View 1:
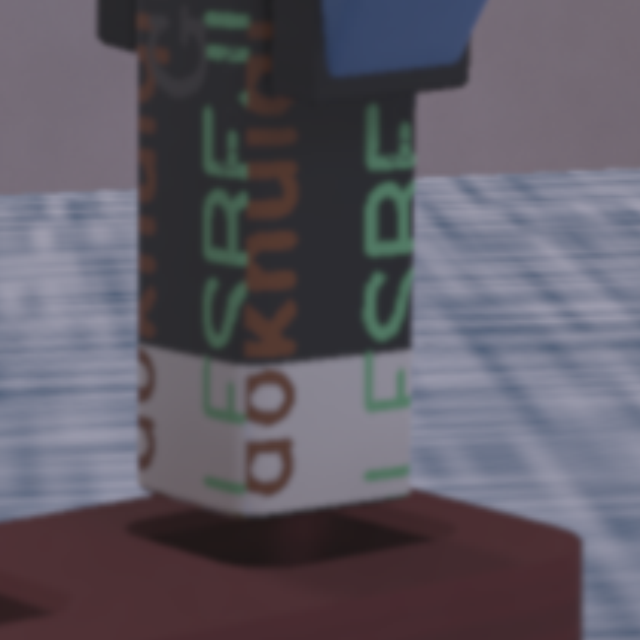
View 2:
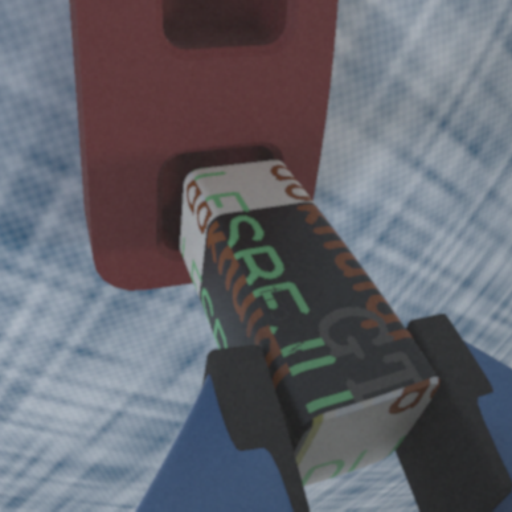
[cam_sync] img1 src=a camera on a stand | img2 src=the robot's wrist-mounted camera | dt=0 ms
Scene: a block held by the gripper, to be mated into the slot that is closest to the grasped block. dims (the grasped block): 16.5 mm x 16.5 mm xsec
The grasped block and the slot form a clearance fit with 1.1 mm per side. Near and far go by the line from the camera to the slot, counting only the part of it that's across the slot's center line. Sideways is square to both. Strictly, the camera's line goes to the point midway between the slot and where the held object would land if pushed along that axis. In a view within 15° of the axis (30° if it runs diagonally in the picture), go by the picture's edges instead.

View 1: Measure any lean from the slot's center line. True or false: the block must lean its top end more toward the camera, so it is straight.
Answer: True
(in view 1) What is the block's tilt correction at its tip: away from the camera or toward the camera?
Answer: The tip needs 1.8° away from the camera.
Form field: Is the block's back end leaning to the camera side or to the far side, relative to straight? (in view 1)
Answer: The back end leans 1.8° to the far side.
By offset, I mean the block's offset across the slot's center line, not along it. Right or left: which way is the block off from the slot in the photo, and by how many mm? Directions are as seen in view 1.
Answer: Left, 1.3 mm
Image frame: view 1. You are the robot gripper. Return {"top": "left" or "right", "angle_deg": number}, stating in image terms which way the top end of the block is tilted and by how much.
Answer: {"top": "right", "angle_deg": 1.7}
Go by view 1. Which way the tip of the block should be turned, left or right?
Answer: It should be turned to the right.
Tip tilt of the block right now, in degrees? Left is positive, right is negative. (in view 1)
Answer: +1.7°
